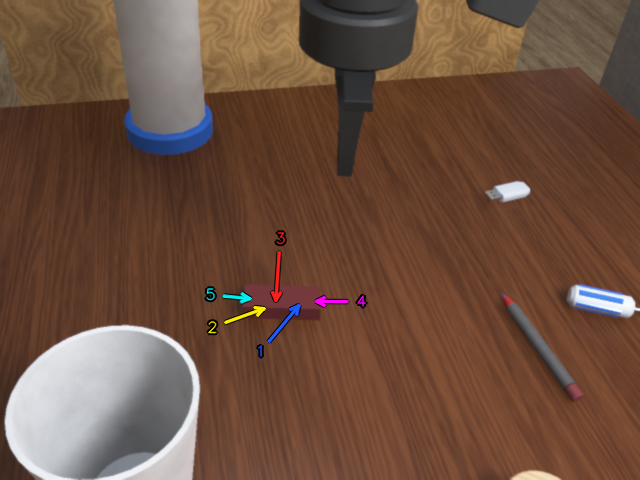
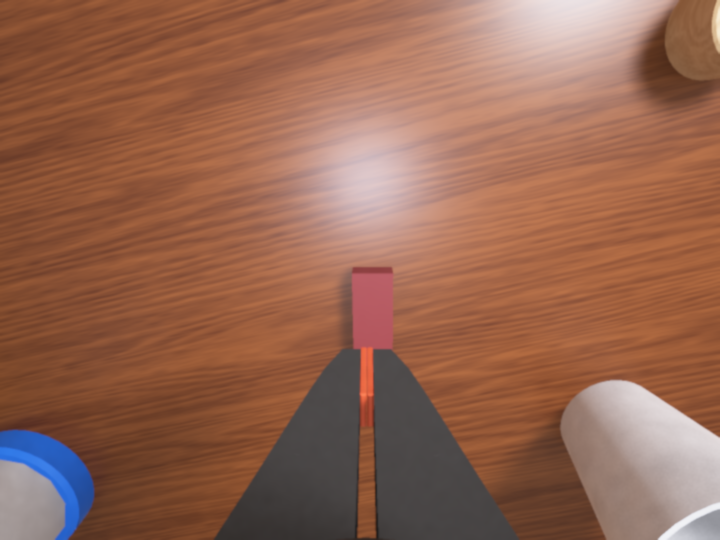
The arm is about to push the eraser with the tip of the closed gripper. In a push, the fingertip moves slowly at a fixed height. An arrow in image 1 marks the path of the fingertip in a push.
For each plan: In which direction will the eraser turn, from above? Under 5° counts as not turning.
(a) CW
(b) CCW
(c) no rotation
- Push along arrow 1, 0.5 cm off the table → b
